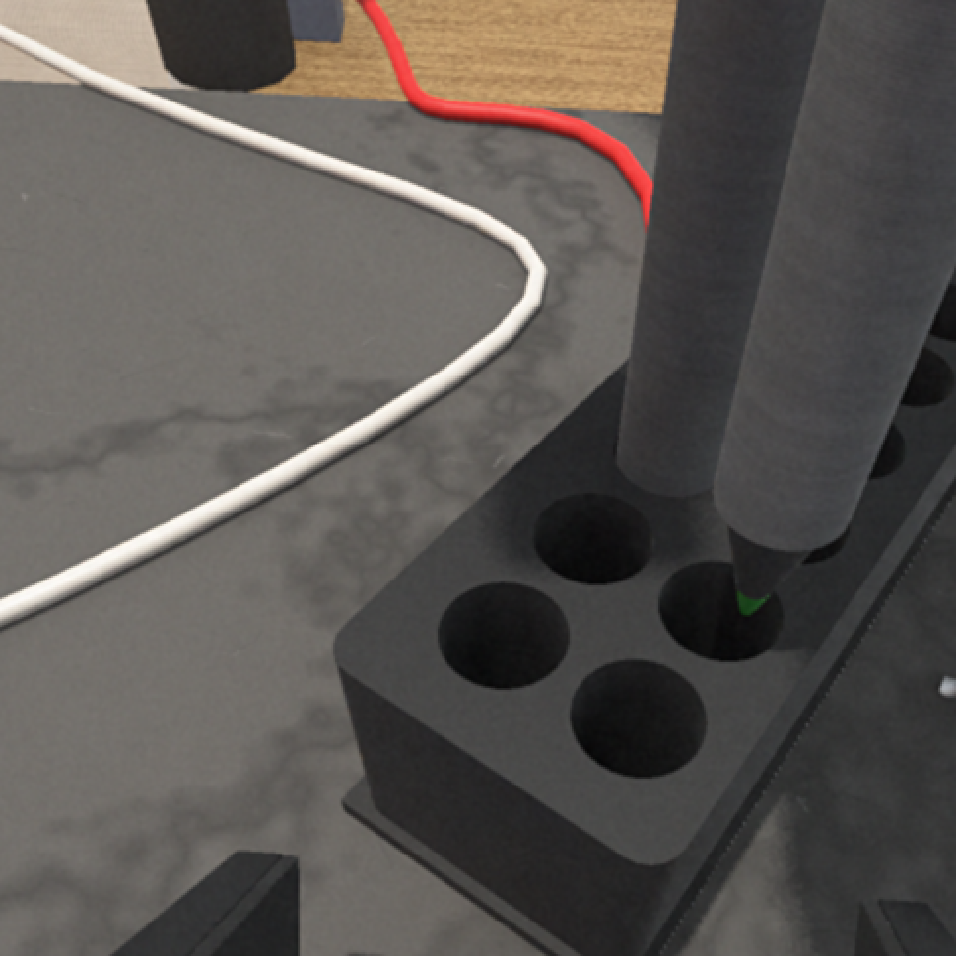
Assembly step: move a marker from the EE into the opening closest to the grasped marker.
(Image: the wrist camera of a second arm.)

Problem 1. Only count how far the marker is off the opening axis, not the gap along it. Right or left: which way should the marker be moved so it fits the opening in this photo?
left
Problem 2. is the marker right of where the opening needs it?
yes
